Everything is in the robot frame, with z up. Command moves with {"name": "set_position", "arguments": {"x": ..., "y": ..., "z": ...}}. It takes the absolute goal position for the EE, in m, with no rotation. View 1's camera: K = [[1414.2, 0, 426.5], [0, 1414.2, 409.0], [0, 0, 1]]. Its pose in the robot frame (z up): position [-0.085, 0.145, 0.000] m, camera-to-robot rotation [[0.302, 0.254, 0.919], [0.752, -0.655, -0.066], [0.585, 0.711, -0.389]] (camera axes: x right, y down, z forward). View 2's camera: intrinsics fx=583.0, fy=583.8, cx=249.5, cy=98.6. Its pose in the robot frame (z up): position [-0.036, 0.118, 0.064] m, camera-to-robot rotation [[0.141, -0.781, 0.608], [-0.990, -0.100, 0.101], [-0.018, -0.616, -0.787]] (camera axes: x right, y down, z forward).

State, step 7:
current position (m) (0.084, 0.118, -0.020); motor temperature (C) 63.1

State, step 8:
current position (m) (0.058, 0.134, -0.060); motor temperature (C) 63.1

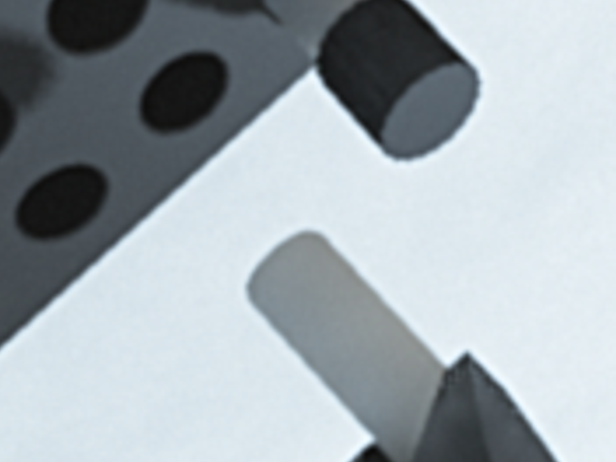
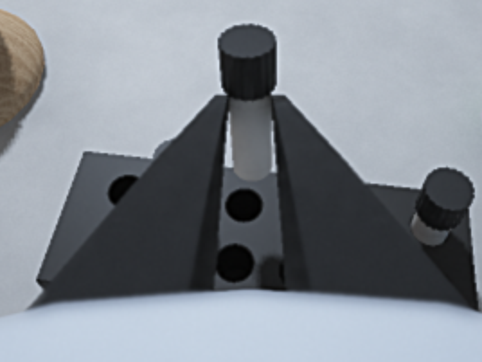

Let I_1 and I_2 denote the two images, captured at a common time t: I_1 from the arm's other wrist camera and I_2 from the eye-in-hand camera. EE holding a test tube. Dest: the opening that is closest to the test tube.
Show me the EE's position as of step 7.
(0.084, 0.118, -0.020)
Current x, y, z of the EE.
(0.058, 0.134, -0.060)
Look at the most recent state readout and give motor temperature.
63.1 C
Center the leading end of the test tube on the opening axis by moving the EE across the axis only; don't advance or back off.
{"name": "set_position", "arguments": {"x": 0.060, "y": 0.138, "z": -0.060}}
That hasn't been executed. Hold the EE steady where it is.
{"name": "set_position", "arguments": {"x": 0.058, "y": 0.134, "z": -0.060}}
